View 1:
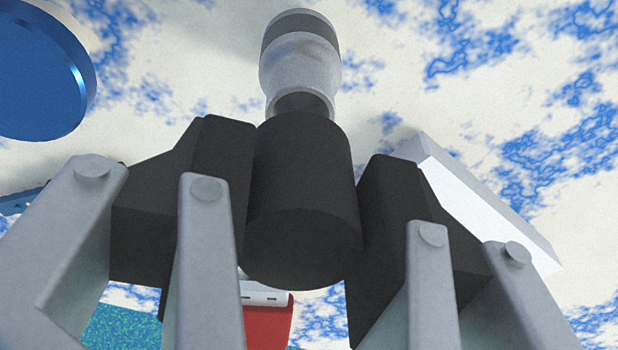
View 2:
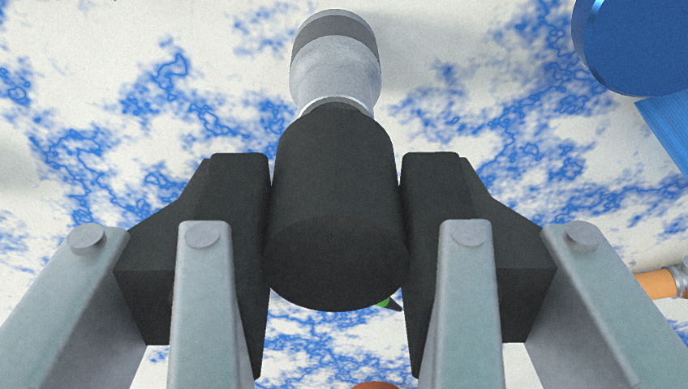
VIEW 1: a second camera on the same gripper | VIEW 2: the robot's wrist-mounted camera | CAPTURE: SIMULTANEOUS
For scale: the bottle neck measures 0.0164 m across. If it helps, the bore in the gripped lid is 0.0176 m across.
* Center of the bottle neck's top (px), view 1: (300, 116)
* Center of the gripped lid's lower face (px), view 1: (298, 153)
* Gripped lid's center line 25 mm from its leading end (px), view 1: (298, 245)
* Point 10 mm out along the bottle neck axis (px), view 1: (300, 143)
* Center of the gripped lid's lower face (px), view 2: (335, 157)
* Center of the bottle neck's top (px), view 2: (335, 129)
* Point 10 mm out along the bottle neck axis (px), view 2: (335, 159)
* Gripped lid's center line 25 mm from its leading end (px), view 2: (335, 258)
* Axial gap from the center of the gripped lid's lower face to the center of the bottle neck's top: 11.4 mm
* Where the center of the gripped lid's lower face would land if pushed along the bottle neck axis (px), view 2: (335, 123)
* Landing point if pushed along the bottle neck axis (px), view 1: (298, 122)

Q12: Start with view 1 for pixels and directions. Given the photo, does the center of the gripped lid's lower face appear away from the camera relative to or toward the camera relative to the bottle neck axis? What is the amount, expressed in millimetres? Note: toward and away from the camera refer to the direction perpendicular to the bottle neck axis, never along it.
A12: Away, 1.6 mm

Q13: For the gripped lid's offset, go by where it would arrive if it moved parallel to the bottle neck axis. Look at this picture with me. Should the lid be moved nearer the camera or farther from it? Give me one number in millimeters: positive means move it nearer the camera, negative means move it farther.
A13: +1.6 mm

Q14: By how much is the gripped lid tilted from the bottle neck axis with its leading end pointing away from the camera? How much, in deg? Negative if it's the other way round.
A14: 0

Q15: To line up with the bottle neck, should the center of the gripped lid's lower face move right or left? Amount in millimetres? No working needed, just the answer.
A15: Right, 0.3 mm
